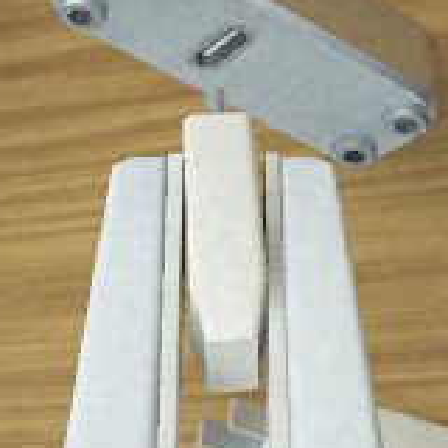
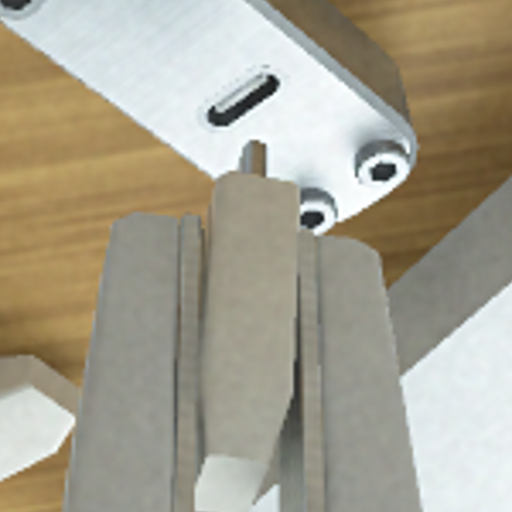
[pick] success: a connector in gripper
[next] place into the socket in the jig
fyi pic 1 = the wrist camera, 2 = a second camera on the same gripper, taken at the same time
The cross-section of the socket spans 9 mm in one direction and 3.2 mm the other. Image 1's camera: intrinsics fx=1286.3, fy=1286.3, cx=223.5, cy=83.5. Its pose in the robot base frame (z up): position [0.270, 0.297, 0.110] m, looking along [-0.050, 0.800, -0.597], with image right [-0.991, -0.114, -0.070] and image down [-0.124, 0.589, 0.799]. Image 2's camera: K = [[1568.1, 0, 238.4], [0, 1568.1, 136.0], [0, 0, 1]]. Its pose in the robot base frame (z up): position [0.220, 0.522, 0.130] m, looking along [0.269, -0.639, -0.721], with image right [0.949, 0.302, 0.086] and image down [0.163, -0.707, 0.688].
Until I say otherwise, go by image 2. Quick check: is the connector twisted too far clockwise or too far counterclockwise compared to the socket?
counterclockwise
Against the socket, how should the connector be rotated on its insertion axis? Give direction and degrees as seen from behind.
Clockwise 37.6°
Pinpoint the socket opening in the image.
(242, 100)
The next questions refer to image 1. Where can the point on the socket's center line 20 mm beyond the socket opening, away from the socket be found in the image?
(207, 184)
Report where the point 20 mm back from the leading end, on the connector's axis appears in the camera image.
(224, 245)
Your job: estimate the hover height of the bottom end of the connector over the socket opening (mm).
9.4
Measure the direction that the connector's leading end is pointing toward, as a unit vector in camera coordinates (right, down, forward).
[-0.05, -0.72, 0.69]
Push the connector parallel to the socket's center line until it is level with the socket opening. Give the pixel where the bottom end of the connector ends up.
(220, 48)
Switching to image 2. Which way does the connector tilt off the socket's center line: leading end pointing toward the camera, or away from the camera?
toward
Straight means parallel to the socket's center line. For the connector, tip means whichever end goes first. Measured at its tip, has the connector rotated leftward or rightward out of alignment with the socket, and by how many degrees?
Rightward, 8.7°
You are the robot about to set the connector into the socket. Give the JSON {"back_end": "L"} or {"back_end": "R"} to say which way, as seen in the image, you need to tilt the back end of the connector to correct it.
{"back_end": "R"}
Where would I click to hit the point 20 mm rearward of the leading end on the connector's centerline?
(238, 335)
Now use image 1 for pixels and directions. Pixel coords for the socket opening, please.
(220, 48)
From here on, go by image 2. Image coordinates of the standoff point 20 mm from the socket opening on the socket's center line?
(261, 244)
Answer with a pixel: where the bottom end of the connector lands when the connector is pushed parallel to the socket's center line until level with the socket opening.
(241, 100)
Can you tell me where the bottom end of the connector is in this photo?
(249, 165)
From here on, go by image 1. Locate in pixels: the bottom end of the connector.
(215, 109)
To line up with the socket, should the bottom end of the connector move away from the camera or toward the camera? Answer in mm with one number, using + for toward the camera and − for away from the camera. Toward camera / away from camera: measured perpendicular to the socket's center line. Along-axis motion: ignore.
-0.1
